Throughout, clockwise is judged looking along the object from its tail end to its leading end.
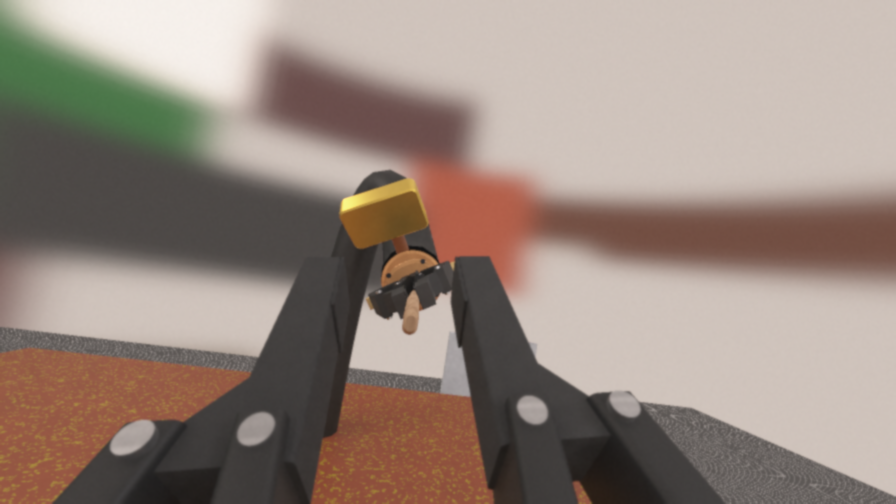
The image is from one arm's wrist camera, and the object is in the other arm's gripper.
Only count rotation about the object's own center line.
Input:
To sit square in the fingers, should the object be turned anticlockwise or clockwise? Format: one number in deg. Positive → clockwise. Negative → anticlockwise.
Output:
32
